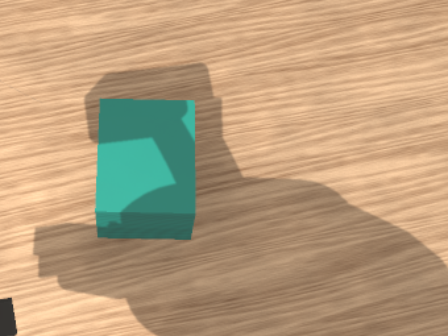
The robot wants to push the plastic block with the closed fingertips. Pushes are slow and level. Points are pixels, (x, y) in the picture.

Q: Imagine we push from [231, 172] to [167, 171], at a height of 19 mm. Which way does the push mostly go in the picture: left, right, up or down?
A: left

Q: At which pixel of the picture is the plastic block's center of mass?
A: [145, 169]

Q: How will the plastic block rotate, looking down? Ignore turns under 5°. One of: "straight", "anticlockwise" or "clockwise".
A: straight
